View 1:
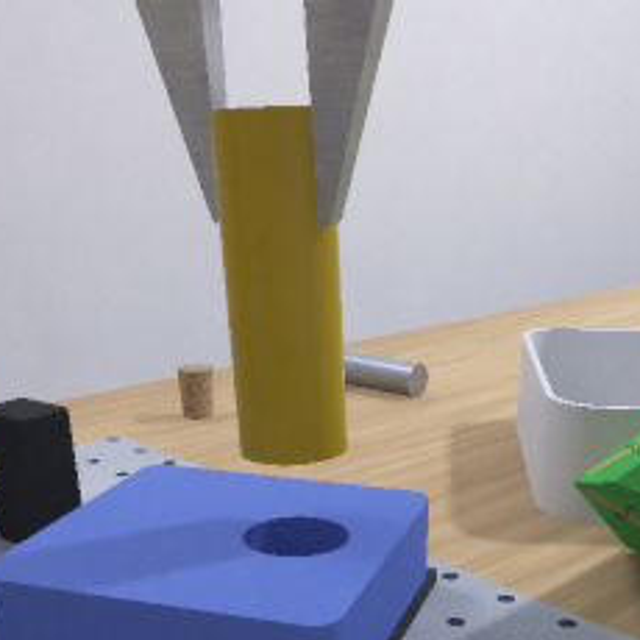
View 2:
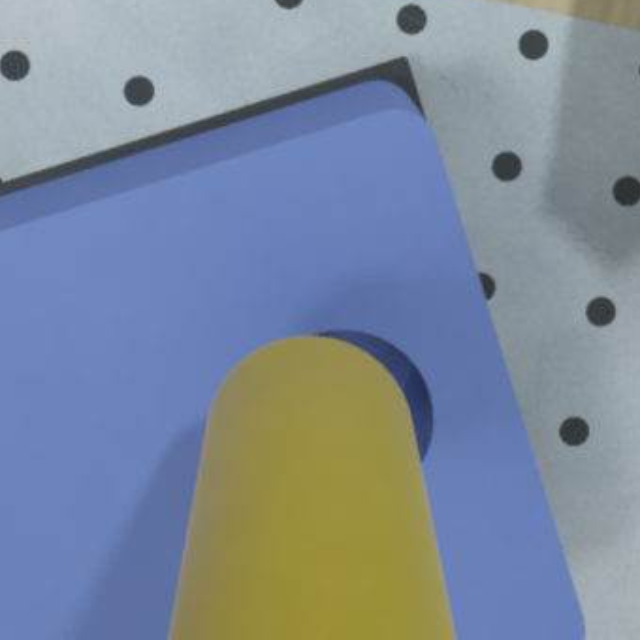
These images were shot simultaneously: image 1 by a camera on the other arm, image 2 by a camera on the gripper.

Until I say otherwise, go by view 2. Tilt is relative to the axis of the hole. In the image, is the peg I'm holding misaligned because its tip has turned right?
Yes

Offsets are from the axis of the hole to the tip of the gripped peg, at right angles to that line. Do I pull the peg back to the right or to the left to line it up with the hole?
right

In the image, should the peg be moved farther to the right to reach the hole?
Yes

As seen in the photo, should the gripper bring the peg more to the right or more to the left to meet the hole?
It should bring it more to the right.

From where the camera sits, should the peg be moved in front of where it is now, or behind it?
behind

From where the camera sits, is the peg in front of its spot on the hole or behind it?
in front
